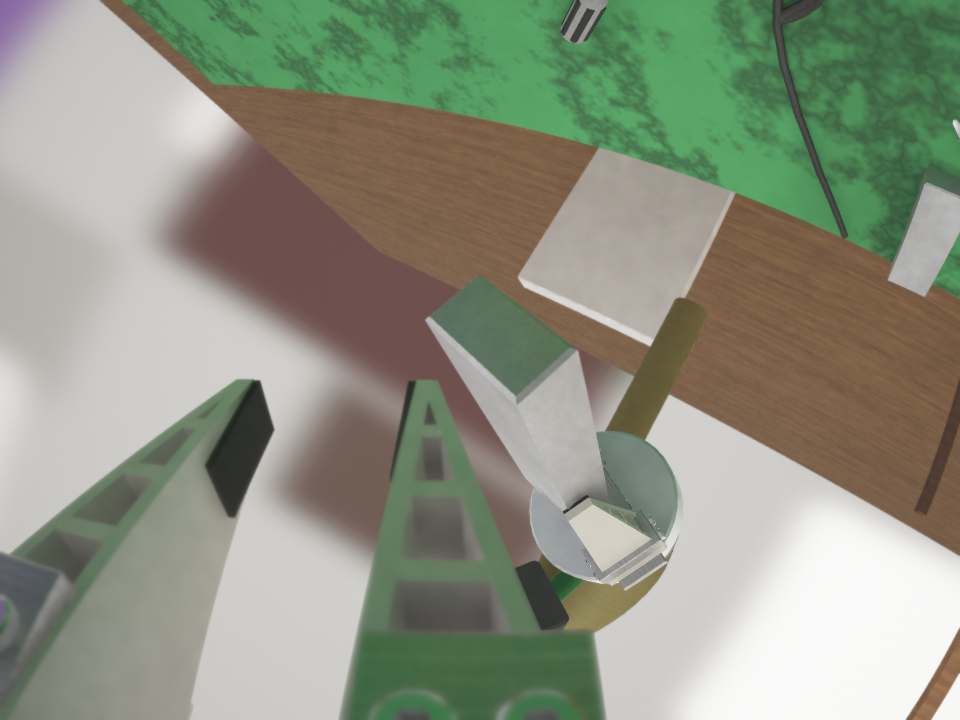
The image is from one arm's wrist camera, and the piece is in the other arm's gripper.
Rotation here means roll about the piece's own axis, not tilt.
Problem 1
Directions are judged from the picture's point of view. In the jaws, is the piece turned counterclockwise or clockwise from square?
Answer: counterclockwise
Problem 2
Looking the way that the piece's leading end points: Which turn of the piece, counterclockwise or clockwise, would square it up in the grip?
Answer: counterclockwise
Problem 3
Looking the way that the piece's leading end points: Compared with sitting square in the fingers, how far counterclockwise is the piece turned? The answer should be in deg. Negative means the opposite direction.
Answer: -14
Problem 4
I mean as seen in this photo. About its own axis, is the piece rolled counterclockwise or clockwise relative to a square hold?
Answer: counterclockwise
